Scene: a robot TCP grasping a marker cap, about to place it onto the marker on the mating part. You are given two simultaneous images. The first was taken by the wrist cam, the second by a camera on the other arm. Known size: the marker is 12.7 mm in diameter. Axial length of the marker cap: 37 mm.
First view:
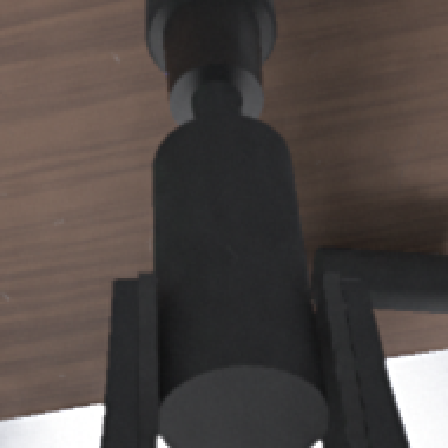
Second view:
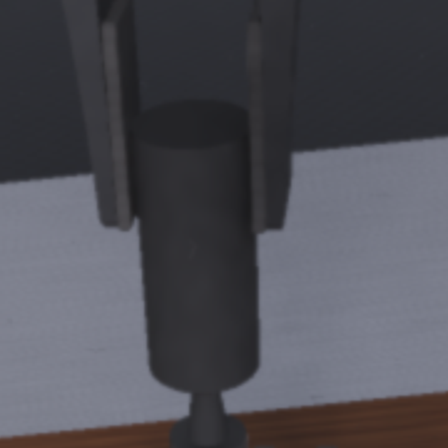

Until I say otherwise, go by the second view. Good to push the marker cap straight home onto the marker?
Yes. It's lined up and straight, so slide it straight on.
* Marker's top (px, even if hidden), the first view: (220, 150)
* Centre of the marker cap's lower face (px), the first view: (221, 166)
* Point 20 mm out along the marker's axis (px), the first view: (230, 273)
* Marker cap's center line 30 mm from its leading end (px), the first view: (238, 367)
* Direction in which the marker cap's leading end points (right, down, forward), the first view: [0.00, -0.68, 0.73]
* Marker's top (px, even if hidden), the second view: (205, 381)
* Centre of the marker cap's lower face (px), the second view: (204, 364)
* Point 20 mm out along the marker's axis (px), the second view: (199, 258)
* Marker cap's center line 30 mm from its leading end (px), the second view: (194, 171)
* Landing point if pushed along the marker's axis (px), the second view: (205, 381)
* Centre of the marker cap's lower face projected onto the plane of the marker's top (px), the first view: (220, 150)
